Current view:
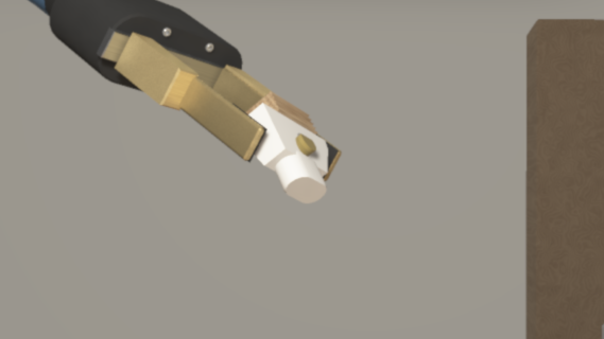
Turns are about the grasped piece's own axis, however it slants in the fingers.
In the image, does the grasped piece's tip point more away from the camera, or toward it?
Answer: Toward

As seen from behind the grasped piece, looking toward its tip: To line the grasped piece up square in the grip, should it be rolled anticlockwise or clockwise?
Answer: Clockwise

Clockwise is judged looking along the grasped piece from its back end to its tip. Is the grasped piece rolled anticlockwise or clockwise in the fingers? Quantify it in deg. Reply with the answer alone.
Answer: Anticlockwise, 8°
